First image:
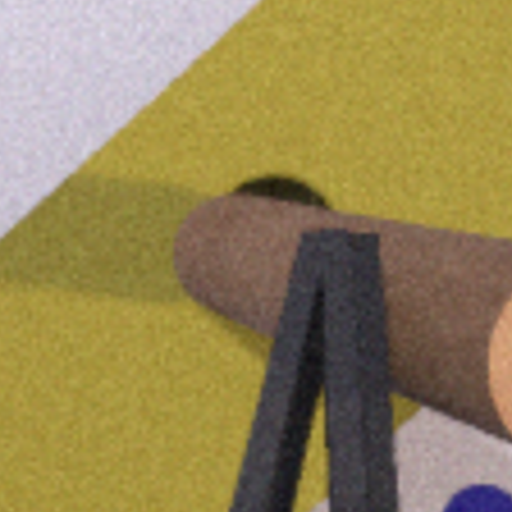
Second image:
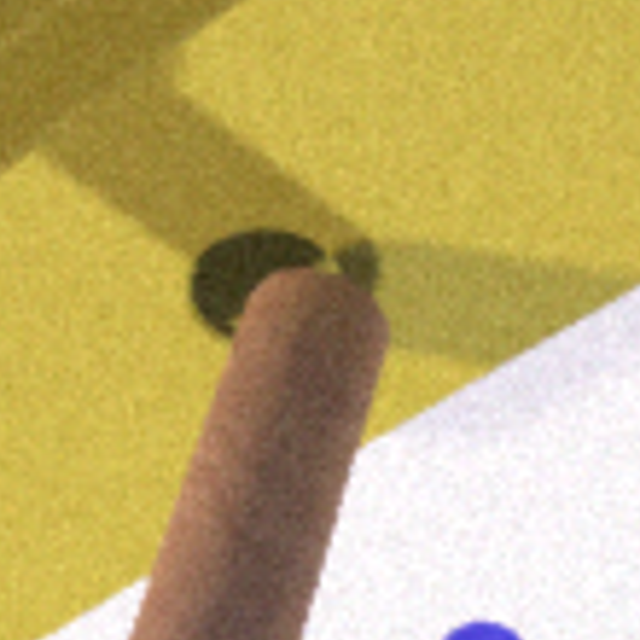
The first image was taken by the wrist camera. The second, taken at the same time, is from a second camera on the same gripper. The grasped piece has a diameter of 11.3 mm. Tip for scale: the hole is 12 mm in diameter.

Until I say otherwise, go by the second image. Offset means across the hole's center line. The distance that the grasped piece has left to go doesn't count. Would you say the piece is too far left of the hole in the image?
No
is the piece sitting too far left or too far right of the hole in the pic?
too far right
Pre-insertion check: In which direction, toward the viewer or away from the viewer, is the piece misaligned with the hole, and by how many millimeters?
Toward the viewer, 0.9 mm
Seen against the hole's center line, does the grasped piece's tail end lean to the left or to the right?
left
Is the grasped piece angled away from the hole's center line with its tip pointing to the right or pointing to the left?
right
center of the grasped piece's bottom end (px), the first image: (233, 253)
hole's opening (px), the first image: (273, 238)
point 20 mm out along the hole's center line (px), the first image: (285, 256)
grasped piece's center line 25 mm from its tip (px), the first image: (302, 275)
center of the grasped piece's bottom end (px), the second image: (317, 327)
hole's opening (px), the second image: (267, 293)
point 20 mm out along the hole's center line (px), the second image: (260, 463)
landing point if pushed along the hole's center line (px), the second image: (318, 286)
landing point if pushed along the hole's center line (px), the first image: (232, 249)
